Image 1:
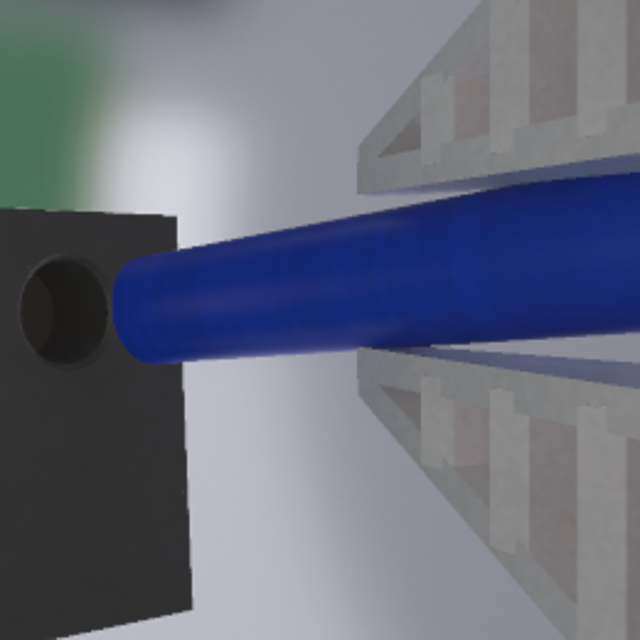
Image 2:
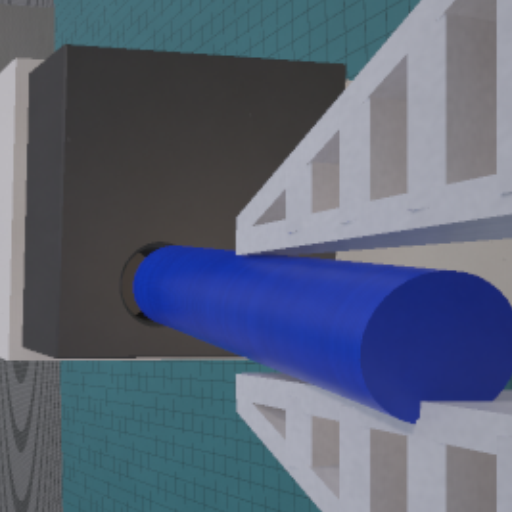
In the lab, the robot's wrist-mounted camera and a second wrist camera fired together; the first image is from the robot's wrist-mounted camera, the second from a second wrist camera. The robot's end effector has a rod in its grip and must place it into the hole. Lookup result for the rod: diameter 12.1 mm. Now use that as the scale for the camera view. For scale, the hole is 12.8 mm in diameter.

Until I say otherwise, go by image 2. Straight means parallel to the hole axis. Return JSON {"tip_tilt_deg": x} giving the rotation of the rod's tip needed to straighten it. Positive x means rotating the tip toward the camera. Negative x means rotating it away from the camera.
{"tip_tilt_deg": 9}

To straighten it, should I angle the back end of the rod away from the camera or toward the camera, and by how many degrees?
Away from the camera, 9 degrees

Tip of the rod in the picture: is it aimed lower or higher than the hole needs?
higher

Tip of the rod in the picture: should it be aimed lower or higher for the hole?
lower

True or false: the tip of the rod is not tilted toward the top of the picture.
False

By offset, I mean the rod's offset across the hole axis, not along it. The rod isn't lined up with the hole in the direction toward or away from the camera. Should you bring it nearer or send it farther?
Farther

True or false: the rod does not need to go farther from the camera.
False

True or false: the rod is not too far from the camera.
True
